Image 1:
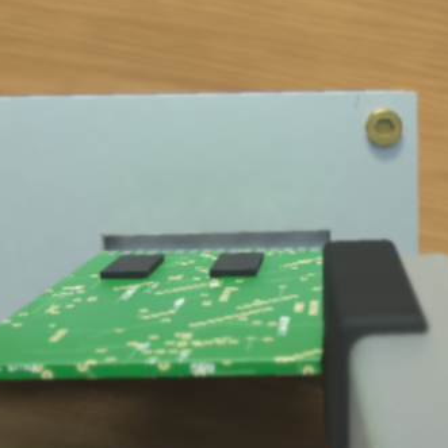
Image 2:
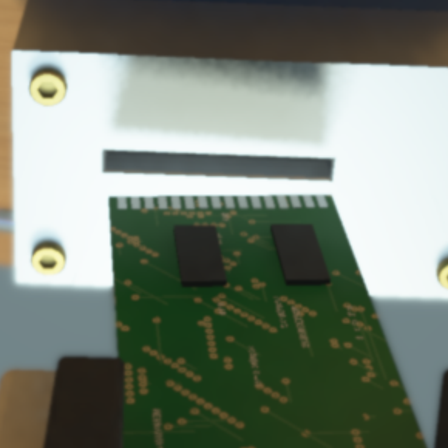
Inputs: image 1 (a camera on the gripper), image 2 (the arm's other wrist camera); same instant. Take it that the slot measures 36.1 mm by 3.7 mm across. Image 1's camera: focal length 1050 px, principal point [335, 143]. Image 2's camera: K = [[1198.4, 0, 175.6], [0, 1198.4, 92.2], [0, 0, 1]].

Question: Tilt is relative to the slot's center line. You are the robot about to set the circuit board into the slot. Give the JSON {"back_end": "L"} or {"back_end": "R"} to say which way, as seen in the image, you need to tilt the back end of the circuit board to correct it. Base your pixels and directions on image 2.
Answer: {"back_end": "L"}

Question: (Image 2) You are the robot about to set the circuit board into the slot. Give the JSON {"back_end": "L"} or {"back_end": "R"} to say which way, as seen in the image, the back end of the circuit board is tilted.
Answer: {"back_end": "R"}

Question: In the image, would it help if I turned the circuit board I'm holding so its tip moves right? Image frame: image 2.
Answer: Yes
